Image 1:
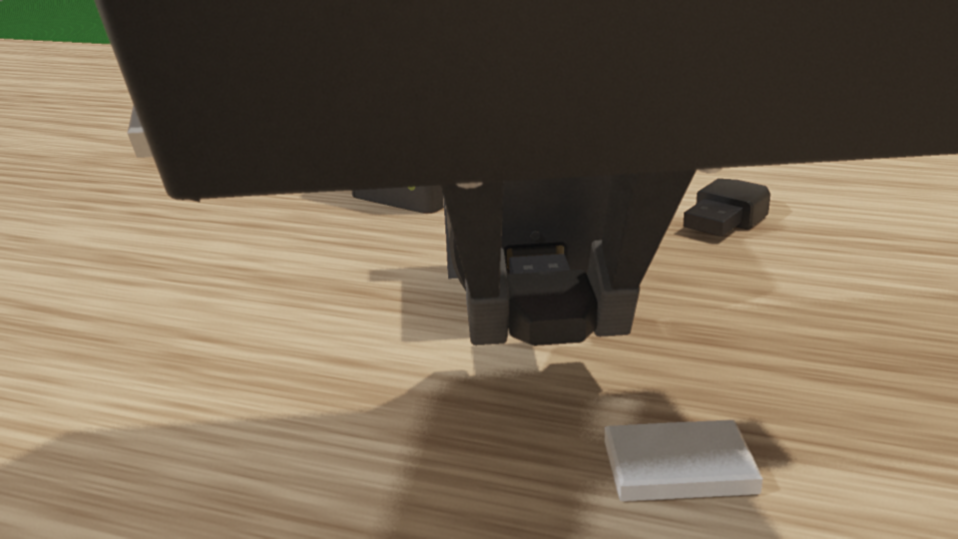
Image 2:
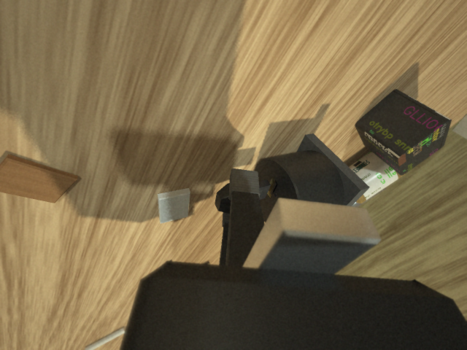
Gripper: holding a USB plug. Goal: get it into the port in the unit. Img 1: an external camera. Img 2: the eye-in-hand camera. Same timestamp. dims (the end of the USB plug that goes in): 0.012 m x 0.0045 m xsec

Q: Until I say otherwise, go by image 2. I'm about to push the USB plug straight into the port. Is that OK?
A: Yes. It's lined up and straight, so slide it straight in.
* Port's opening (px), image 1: (535, 257)
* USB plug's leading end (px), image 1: (537, 264)
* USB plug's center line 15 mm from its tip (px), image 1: (546, 296)
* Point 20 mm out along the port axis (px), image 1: (547, 300)
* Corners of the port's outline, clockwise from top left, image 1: (506, 248), (563, 245), (563, 265), (507, 269)
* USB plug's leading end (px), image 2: (266, 188)
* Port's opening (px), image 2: (271, 187)
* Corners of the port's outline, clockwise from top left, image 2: (272, 177), (276, 183), (270, 197), (265, 191)
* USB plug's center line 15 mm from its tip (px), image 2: (242, 195)
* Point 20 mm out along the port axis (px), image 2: (240, 195)
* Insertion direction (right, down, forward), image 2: [0.90, -0.19, 0.40]
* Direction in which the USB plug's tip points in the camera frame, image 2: [0.90, -0.20, 0.40]
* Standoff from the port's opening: 3.3 mm
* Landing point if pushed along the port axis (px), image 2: (270, 187)
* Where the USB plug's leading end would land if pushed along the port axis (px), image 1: (535, 257)
